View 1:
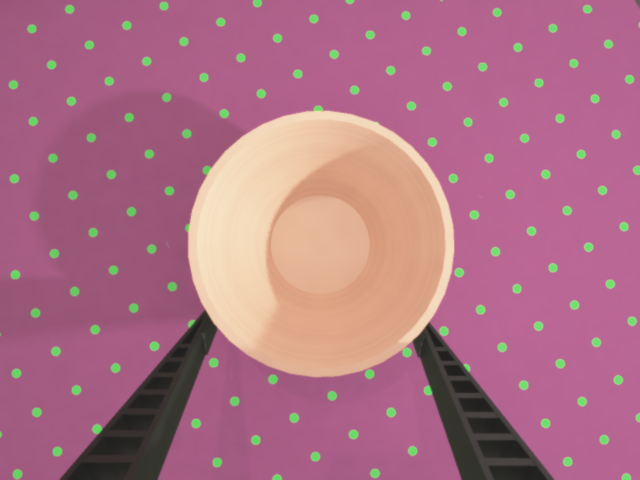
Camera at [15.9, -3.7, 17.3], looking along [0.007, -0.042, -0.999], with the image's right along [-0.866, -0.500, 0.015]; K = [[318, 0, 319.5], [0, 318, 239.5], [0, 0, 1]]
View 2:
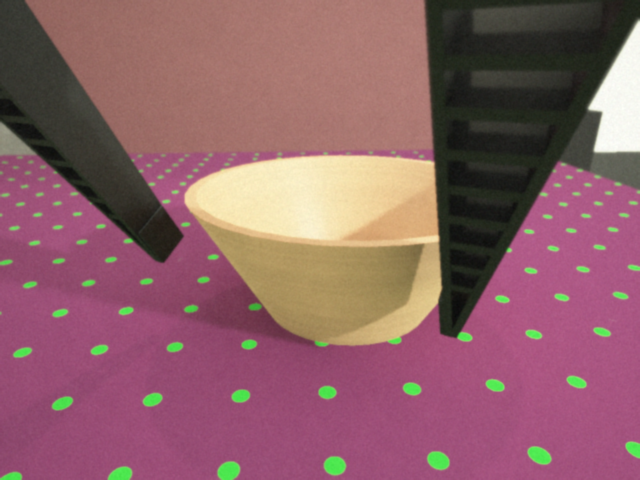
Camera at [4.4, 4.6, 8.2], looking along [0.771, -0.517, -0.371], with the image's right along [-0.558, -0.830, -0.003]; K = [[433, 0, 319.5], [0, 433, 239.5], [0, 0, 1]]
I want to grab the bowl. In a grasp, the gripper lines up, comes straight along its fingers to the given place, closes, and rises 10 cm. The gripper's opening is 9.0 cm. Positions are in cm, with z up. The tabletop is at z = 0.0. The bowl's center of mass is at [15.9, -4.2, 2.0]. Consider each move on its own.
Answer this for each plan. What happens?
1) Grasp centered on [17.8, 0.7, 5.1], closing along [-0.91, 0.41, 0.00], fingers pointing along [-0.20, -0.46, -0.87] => The fingers miss it, and close on air.
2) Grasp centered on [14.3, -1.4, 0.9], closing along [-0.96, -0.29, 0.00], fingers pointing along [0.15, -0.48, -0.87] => It slips out as the fingers close.
